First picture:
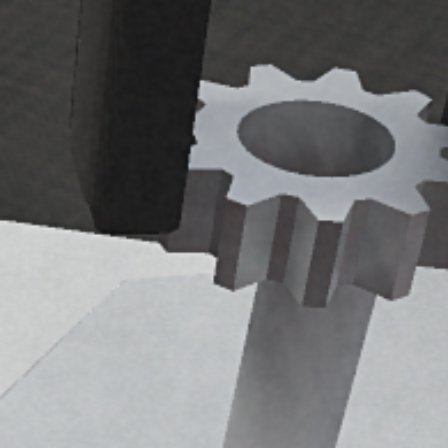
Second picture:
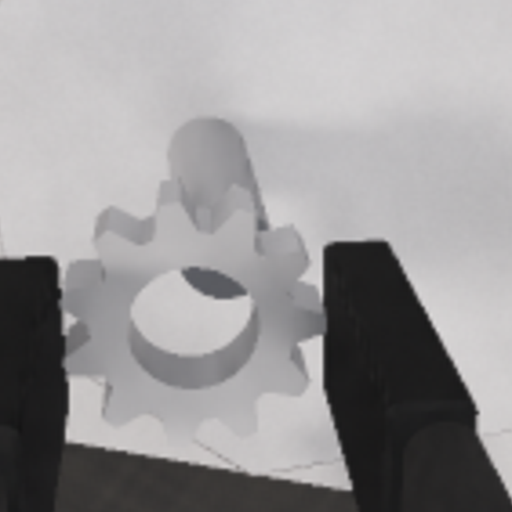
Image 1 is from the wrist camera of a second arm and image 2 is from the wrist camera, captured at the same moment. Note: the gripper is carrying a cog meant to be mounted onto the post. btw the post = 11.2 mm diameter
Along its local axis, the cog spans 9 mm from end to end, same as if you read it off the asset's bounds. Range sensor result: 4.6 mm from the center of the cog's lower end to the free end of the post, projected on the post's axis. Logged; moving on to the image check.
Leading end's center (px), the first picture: (299, 221)
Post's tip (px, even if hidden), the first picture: (327, 241)
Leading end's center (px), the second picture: (191, 298)
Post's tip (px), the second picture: (226, 253)
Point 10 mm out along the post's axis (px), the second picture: (233, 288)
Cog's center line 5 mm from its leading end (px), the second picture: (192, 315)
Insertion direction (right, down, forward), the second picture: [-0.10, -0.33, 0.94]
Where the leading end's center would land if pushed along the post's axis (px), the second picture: (189, 282)
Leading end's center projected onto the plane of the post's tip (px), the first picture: (290, 262)

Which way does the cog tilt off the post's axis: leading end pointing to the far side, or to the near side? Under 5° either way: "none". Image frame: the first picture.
none

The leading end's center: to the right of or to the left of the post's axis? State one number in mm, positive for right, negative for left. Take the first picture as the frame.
-3

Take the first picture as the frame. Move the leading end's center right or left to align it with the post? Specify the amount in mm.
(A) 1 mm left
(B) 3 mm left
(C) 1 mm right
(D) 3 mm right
D

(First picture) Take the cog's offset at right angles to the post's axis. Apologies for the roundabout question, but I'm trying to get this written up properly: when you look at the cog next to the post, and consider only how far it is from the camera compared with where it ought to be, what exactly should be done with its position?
Move it farther from the camera

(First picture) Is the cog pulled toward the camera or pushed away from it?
pulled

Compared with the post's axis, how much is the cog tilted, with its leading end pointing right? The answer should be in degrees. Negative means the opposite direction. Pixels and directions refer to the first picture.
2

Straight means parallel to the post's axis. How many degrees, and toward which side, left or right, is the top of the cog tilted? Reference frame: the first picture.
2 degrees, left
